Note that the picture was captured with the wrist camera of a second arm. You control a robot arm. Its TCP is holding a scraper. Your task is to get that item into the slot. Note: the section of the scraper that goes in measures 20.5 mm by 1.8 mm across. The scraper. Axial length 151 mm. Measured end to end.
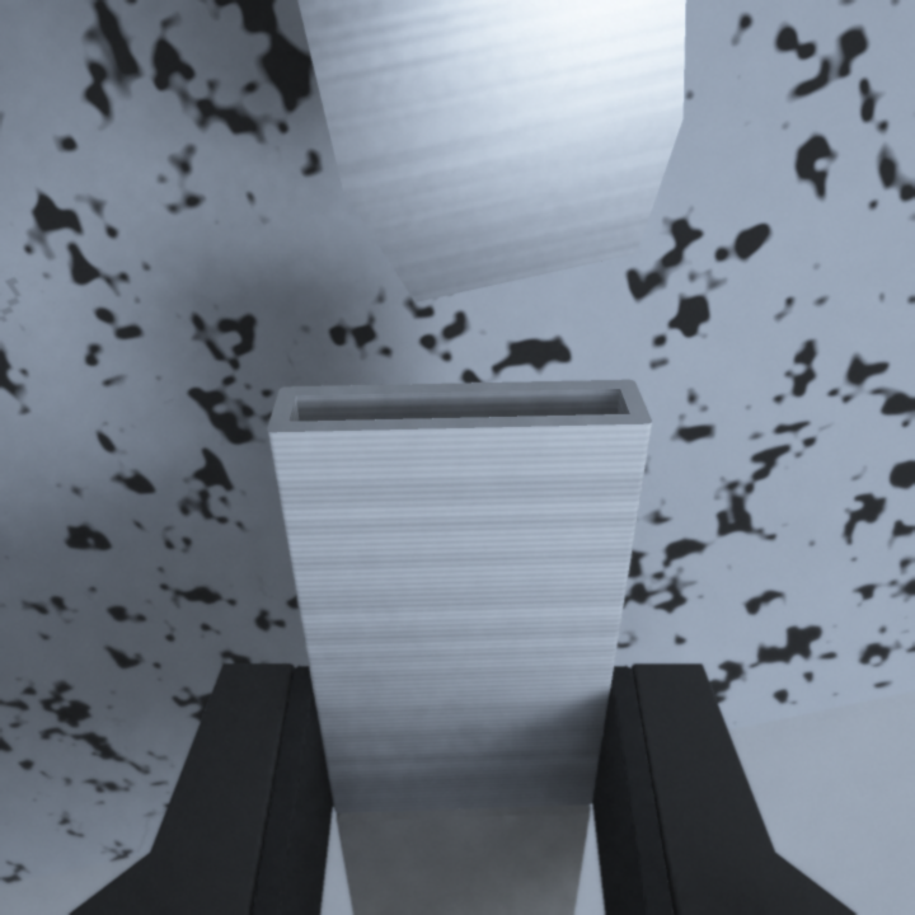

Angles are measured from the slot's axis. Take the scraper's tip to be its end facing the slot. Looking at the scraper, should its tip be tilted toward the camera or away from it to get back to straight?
toward
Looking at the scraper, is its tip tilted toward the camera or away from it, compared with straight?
away
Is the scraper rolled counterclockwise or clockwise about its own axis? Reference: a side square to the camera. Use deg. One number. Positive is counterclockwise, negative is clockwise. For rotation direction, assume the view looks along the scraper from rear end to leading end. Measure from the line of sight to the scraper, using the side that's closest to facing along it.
11.8
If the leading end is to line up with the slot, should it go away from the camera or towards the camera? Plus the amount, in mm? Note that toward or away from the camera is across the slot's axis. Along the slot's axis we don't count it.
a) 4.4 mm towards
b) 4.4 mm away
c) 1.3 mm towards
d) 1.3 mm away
a
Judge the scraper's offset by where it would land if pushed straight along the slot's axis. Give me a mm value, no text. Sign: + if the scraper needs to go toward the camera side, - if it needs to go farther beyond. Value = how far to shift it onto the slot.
4.4
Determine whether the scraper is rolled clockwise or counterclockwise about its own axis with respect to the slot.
Counterclockwise
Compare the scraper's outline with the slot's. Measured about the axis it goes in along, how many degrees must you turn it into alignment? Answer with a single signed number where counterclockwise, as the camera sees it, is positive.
-8.7 degrees
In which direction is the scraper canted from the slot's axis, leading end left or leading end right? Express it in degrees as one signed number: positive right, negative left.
8.0
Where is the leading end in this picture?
[525, 275]
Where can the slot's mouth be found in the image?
[459, 404]
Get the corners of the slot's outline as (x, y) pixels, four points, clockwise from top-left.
[295, 395], [620, 388], [630, 414], [288, 421]
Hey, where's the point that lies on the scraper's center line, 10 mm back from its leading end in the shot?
[508, 114]
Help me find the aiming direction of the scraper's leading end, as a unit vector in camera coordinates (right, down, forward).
[0.15, 0.79, 0.60]
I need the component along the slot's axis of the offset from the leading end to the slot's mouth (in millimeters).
7.2 mm
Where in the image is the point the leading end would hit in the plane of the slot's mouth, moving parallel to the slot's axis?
[521, 372]
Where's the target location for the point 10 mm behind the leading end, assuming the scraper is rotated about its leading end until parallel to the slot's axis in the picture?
[532, 110]
